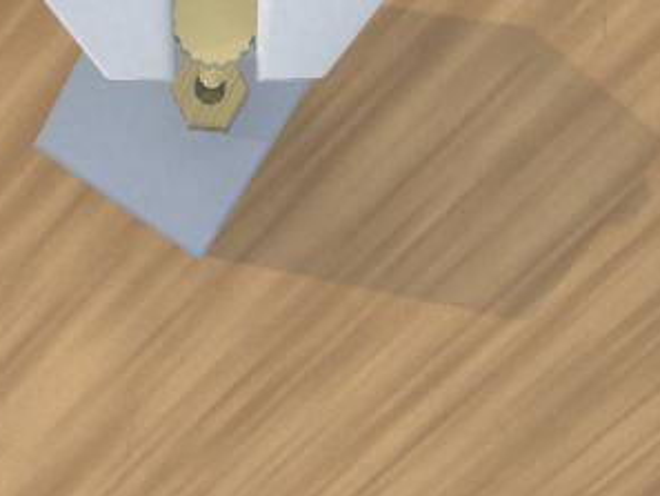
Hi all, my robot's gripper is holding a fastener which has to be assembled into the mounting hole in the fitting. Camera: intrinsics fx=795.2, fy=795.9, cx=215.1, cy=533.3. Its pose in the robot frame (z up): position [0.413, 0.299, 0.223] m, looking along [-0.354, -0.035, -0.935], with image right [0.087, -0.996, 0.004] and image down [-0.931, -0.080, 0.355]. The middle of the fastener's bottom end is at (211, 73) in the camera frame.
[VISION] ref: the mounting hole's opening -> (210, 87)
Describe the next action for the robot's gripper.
It's lined up and straight, so push it straight in.

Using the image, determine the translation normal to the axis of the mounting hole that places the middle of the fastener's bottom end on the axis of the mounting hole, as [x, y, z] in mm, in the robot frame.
[-0.1, 0.2, 0.0]

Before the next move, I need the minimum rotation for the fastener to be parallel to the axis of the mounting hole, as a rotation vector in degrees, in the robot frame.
[-1, 0, 0]

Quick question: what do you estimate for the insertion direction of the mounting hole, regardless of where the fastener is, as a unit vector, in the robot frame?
[0.00, 0.00, -1.00]

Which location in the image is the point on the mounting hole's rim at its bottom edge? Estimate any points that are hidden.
(210, 105)

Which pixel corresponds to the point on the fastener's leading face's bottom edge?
(211, 88)

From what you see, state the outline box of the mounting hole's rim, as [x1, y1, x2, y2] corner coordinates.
[194, 69, 225, 105]

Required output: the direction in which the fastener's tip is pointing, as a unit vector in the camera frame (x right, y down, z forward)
[-0.02, -0.35, 0.94]

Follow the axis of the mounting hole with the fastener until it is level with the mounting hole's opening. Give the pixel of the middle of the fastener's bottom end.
(211, 86)

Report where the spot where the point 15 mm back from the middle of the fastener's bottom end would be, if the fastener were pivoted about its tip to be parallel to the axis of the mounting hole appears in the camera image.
(211, 44)
